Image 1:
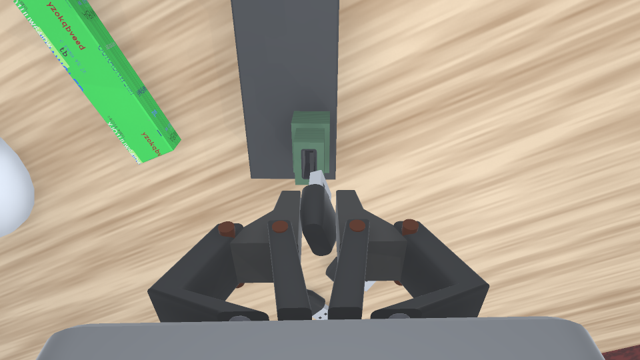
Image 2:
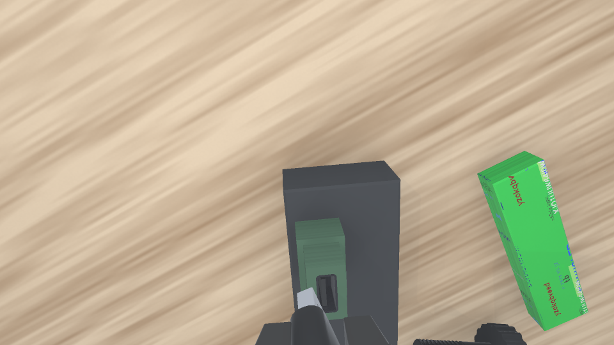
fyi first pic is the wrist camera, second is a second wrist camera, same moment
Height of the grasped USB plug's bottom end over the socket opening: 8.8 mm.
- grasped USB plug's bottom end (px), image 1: [320, 183]
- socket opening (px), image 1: [309, 164]
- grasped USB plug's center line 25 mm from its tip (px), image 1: [317, 230]
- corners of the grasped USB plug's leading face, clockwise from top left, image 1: [309, 172], [321, 169], [331, 193], [320, 196]
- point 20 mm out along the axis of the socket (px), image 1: [305, 193]
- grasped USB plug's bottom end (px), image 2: [312, 307]
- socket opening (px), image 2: [327, 294]
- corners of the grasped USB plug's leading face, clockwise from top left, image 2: [296, 292], [312, 286], [328, 321], [313, 328]
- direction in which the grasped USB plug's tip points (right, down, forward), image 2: [-0.08, -0.25, 0.97]
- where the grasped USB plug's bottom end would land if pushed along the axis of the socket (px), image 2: [310, 287]
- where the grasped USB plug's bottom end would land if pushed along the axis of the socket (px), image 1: [321, 171]
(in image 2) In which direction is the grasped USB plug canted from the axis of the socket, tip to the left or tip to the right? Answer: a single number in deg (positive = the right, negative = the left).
-0.9
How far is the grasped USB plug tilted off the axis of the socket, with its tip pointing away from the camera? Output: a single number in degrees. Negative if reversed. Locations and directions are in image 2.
+5.1
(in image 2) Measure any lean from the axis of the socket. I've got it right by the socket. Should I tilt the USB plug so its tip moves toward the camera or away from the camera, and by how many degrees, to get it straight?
Tip toward the camera, 5.1°
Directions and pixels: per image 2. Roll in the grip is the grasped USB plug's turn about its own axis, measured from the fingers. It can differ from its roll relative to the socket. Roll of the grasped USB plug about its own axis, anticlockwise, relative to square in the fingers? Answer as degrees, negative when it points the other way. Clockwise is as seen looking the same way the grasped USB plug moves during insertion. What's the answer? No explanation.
+18.4
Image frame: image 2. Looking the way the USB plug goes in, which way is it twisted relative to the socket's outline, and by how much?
Counterclockwise, 18.3°
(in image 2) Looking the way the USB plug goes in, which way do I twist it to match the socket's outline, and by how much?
Clockwise, 18.3°
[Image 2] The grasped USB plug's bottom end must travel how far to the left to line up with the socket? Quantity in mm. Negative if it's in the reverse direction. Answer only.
-4.6
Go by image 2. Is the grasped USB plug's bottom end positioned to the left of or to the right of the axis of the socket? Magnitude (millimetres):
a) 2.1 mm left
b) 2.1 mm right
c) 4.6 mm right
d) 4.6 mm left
d
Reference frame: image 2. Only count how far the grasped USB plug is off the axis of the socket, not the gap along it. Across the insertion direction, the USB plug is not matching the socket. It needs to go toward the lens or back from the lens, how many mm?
Back from the lens, 3.4 mm.
